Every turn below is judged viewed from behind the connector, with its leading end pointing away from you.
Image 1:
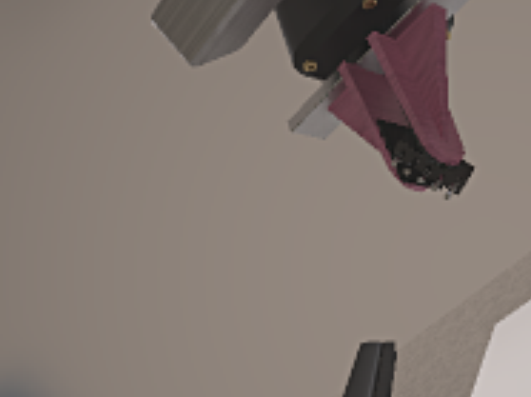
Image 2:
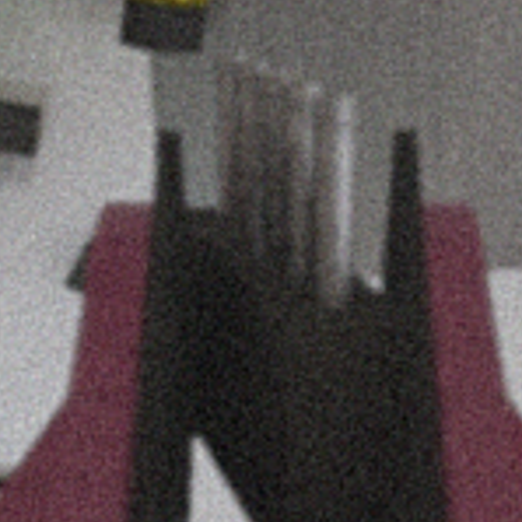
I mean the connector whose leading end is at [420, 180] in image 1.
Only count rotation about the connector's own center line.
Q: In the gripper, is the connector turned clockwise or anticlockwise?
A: Clockwise
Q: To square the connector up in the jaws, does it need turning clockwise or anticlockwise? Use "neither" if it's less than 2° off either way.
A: Anticlockwise
